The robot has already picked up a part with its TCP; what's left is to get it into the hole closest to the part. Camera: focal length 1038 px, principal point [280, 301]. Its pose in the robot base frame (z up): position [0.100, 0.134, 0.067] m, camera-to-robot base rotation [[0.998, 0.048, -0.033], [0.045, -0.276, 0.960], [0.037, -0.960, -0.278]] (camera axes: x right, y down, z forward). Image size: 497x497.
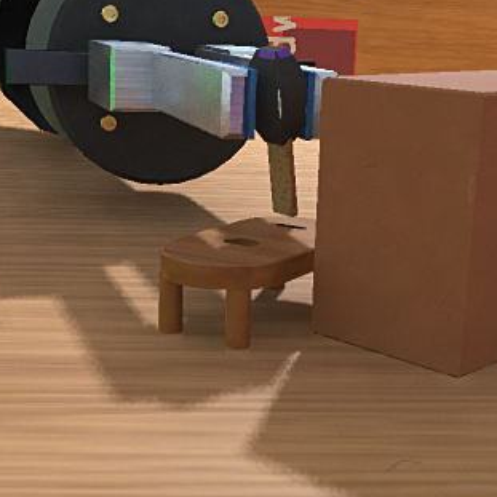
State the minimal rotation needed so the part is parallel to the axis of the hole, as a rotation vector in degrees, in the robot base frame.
[-10, 6, 0]
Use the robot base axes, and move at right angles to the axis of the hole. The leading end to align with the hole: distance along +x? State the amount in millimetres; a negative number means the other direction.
1.5
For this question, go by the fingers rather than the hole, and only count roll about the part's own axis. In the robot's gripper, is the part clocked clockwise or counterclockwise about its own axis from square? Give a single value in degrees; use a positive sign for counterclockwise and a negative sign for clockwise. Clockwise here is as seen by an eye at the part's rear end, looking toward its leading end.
25
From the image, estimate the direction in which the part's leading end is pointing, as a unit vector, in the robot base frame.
[0.11, 0.17, -0.98]
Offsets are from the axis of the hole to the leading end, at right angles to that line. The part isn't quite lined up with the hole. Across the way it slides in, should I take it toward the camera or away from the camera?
toward
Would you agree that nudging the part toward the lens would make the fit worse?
No
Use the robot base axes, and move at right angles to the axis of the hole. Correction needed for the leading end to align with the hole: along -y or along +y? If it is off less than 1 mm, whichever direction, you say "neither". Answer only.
-y
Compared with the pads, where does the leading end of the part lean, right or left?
Right
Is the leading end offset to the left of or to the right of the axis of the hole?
Left
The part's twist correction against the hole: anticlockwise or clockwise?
The twist correction is anticlockwise.
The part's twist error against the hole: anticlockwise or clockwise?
The twist error is clockwise.
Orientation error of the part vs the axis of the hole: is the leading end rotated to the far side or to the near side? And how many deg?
9 deg to the far side
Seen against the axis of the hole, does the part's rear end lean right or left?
Left
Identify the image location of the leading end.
[285, 213]
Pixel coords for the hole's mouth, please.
[291, 226]
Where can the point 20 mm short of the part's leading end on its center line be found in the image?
[278, 128]
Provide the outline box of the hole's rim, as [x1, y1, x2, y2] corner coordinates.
[275, 223, 307, 229]
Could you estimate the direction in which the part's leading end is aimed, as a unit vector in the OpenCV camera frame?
[0.08, 0.90, 0.43]
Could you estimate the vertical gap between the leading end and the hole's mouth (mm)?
2.3
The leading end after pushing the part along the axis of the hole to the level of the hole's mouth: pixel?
[285, 223]
